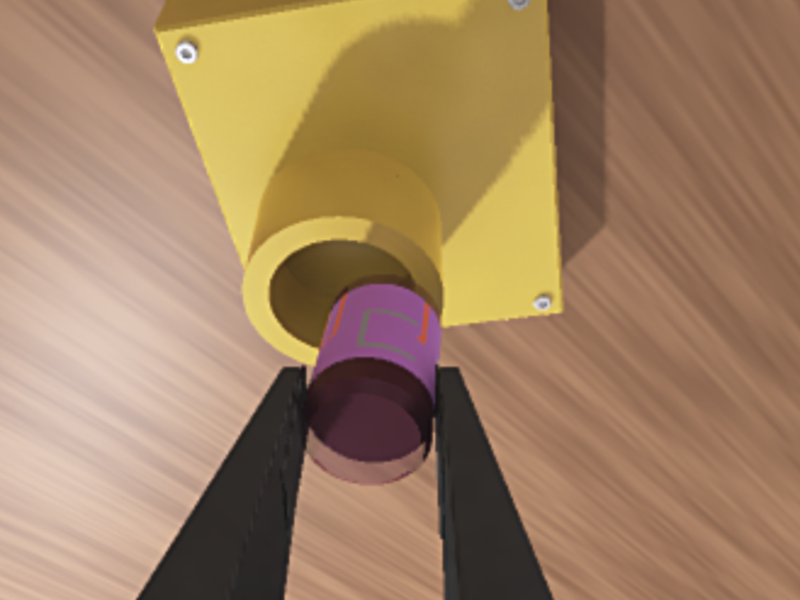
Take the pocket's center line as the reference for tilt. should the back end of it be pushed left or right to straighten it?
right
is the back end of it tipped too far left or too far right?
left
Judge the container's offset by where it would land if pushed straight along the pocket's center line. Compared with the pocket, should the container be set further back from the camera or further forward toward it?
Further forward
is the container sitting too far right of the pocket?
yes
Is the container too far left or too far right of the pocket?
right
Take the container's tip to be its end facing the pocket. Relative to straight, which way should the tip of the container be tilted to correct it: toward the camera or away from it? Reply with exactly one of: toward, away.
toward
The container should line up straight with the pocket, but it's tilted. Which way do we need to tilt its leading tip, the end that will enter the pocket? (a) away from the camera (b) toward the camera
b
